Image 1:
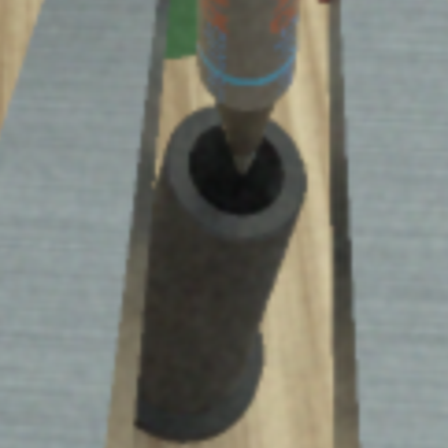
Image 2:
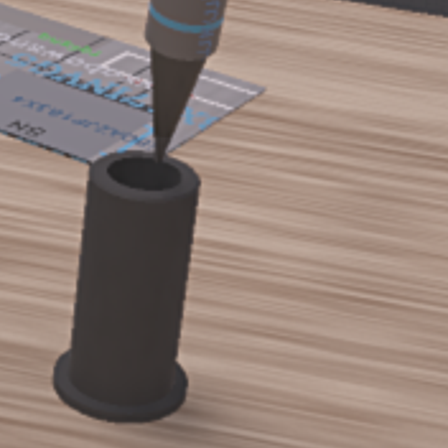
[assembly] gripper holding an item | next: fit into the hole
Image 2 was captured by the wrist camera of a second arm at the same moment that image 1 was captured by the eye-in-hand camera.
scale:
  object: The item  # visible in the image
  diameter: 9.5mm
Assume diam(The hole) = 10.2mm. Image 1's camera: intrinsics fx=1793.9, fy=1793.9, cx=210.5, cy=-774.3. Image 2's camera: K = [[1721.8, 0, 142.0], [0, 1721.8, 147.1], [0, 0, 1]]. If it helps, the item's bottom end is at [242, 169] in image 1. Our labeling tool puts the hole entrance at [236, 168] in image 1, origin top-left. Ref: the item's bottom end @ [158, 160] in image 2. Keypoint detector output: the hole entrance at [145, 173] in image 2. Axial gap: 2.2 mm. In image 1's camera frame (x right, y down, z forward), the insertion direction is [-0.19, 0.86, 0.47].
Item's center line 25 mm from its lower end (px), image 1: [247, 28]
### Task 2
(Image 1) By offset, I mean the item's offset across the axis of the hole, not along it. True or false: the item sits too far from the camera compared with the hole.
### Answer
False
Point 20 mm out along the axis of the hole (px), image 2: [161, 34]
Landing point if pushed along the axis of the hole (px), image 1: [238, 182]
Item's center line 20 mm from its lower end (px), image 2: [182, 34]
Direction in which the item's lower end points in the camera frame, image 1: [-0.01, 0.83, 0.56]
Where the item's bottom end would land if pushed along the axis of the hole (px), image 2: [156, 175]
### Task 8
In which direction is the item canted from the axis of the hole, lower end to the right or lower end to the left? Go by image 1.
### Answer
Right
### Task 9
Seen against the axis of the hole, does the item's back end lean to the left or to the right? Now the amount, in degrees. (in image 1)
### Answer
Left, 8°
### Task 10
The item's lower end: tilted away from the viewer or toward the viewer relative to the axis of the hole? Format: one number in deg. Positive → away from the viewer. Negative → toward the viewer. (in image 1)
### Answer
8
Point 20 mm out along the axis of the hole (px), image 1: [276, 43]
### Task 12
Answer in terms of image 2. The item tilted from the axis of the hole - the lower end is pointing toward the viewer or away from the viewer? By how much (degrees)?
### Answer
Away, 11°
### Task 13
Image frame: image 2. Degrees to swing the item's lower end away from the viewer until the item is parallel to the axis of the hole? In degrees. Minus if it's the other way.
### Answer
-11
